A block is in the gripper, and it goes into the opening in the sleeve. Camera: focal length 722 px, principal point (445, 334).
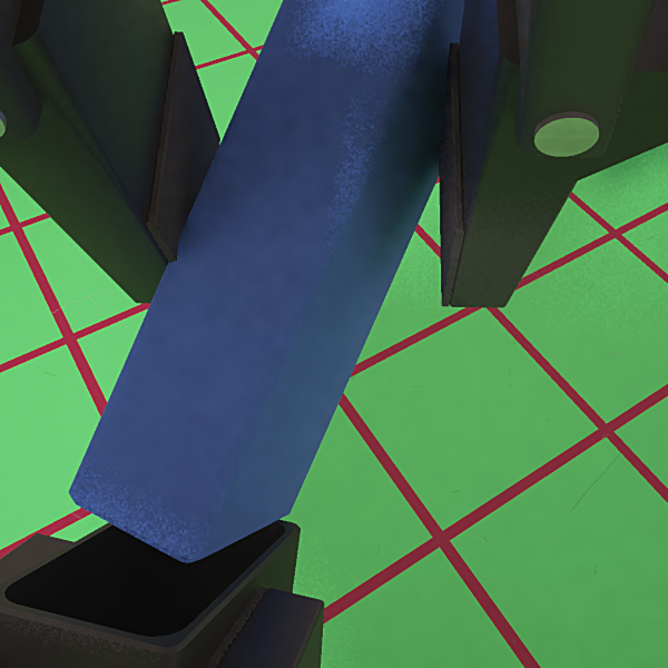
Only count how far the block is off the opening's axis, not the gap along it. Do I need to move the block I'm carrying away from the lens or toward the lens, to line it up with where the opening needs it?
I need to move it toward the lens.

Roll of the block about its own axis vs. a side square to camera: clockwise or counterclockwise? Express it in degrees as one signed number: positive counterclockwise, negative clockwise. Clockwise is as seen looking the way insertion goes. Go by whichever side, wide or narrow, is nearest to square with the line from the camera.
-22

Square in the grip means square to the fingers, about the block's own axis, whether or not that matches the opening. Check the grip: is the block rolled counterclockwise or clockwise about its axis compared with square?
Clockwise

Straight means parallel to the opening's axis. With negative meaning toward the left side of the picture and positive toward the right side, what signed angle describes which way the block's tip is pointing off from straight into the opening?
-16°

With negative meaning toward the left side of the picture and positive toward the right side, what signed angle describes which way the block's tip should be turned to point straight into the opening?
+16°

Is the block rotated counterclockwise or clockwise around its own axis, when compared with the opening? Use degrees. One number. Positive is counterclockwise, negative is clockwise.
-2

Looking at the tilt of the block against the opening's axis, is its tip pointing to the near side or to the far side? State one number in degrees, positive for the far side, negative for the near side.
-1

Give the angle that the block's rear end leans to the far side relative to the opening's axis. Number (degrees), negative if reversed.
1

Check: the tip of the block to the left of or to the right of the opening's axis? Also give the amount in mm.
2.3 mm right

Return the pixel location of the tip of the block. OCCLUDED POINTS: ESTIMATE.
(190, 509)

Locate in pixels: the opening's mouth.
(165, 555)

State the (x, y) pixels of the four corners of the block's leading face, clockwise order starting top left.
(70, 501), (193, 469), (283, 515), (186, 564)

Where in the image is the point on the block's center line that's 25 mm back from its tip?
(273, 321)

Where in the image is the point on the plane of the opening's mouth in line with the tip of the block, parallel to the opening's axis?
(187, 539)

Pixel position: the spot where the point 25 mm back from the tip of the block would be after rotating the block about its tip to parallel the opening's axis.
(213, 307)

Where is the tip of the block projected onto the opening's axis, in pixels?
(168, 524)
